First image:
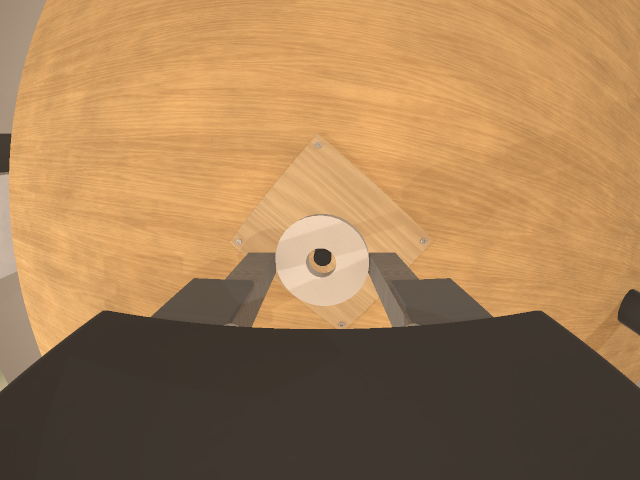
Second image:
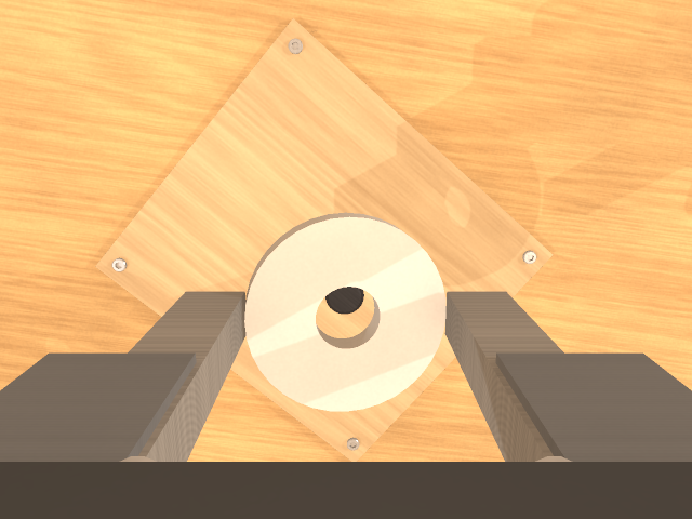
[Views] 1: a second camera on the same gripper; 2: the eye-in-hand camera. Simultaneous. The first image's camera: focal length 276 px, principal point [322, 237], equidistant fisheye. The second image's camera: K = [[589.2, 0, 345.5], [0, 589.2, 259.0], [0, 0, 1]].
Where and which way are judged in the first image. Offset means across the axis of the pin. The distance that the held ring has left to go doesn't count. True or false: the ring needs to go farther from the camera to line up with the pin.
True
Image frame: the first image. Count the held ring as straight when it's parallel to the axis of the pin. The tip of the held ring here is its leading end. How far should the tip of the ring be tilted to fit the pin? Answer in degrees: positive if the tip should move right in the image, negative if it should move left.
-7°
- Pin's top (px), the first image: [322, 258]
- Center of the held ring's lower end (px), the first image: [323, 259]
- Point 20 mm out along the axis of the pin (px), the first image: [321, 270]
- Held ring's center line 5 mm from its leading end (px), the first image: [321, 262]
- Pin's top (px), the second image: [344, 296]
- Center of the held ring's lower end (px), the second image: [343, 309]
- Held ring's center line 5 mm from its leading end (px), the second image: [347, 315]
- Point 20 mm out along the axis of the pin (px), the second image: [347, 323]
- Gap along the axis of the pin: 6.0 mm
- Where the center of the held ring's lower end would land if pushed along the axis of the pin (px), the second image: [343, 301]
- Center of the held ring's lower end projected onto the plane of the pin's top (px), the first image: [323, 255]
